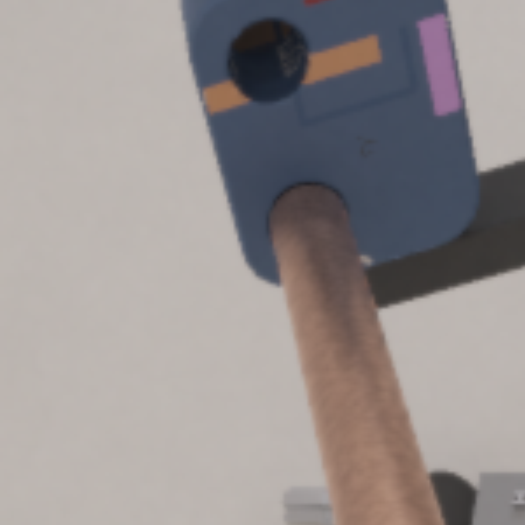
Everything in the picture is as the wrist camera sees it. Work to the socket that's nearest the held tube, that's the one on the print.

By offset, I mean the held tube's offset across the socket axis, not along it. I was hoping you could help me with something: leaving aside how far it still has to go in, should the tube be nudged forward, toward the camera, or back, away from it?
back
